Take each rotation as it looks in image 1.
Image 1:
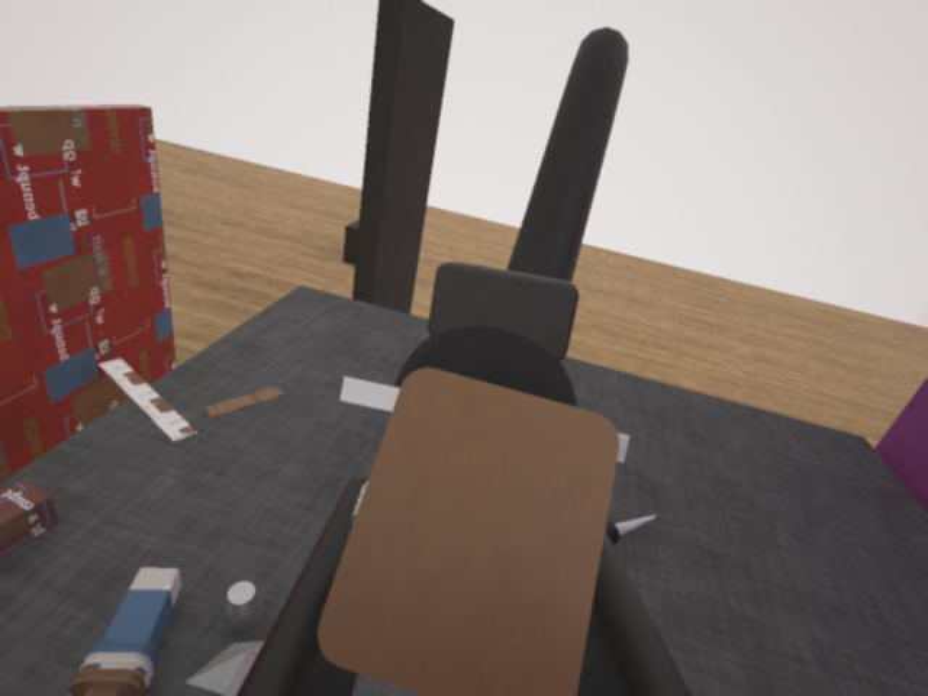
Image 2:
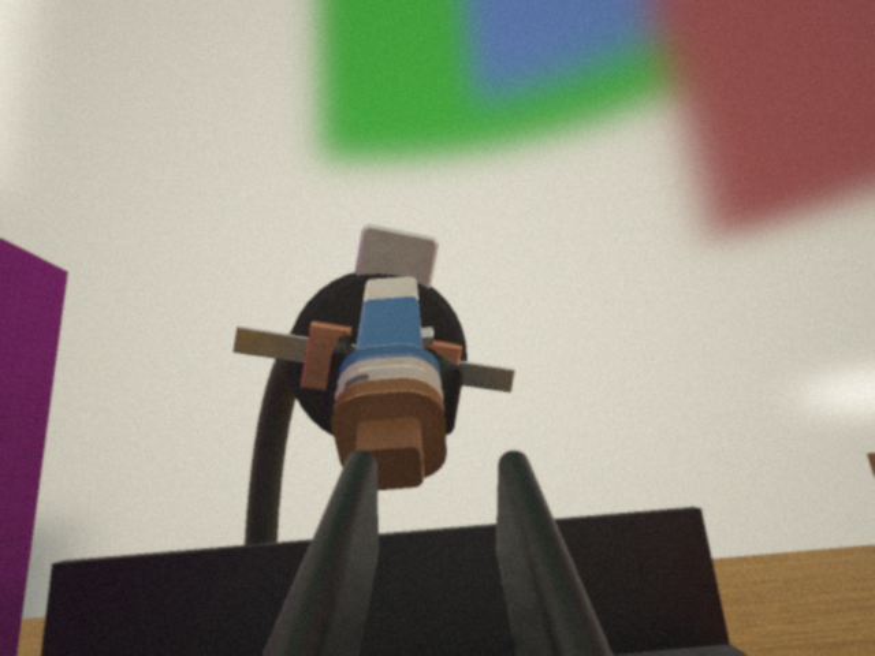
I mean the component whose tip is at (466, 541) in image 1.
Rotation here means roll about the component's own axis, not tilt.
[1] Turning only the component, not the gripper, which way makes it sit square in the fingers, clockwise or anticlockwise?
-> anticlockwise

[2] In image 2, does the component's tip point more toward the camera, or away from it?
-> toward
